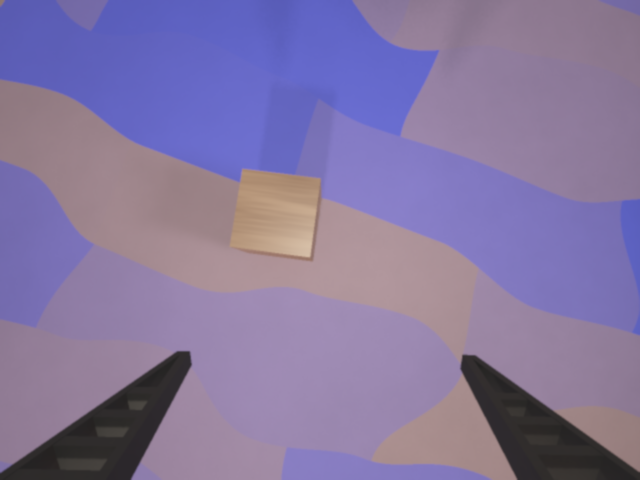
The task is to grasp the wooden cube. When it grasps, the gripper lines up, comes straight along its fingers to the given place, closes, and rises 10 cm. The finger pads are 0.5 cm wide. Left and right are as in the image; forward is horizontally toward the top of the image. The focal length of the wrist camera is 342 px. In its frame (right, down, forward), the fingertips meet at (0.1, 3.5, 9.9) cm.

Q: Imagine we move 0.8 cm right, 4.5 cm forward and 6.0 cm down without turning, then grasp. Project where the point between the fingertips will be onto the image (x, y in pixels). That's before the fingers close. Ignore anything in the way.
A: (342, 233)

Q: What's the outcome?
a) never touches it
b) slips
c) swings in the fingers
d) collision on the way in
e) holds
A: d

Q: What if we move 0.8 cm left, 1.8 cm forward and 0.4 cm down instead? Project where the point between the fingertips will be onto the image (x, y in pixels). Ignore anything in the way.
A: (300, 296)

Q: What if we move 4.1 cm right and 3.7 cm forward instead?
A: (461, 234)

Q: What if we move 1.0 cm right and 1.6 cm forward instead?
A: (359, 304)
